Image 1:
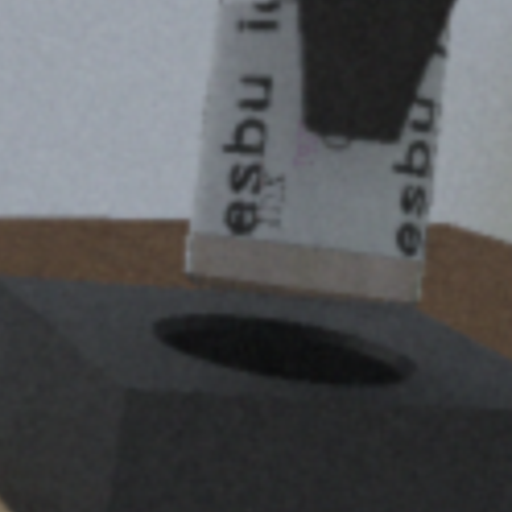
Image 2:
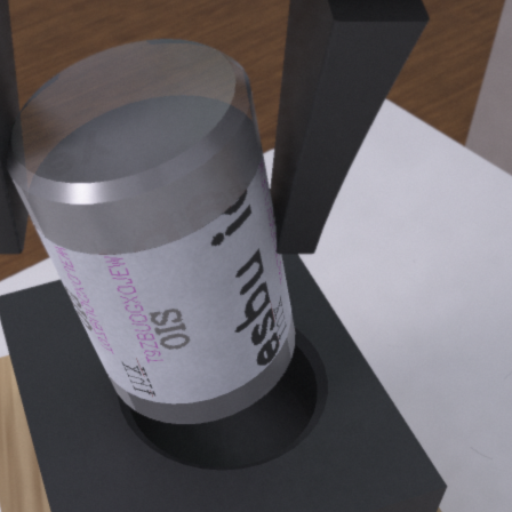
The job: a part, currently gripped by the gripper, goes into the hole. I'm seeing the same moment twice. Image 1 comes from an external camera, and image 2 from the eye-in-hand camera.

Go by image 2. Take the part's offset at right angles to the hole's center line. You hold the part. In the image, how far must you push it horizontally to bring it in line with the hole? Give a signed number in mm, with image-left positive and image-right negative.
-4.1 mm

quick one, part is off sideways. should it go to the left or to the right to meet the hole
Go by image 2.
to the right

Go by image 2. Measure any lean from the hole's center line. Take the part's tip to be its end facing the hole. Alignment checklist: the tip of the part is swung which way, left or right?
right

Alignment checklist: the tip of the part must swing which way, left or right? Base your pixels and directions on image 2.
left

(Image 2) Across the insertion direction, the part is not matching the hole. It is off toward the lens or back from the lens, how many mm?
Back from the lens, 1.8 mm.

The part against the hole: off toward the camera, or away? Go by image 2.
away

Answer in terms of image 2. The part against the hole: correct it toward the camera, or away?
toward the camera
